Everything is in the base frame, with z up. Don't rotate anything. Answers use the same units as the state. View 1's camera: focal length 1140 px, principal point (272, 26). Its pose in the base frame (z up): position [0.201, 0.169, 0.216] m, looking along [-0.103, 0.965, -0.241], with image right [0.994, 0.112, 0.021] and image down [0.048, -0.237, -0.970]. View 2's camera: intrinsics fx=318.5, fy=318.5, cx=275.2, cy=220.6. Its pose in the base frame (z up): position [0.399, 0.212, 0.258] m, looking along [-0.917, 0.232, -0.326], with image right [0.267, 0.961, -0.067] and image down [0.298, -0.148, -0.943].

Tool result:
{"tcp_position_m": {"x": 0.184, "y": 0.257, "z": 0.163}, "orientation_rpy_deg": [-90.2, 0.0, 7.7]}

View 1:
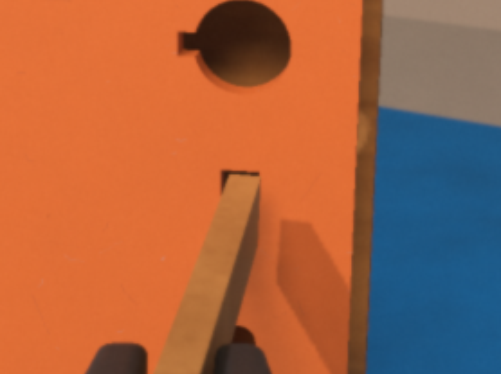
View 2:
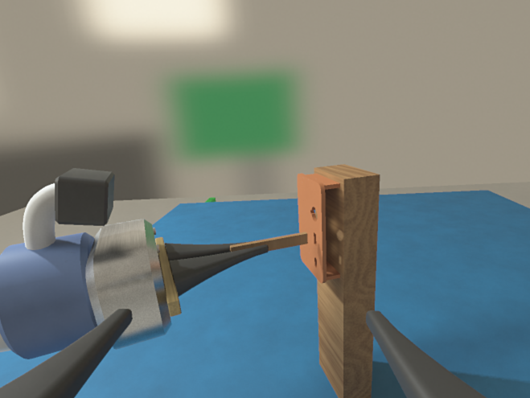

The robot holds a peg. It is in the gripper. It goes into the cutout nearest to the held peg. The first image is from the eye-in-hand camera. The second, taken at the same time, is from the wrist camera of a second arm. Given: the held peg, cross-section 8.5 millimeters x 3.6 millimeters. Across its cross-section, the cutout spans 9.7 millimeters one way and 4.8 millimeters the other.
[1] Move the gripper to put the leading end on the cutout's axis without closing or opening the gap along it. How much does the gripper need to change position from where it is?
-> {"x": -0.002, "y": 0.000, "z": -0.003}
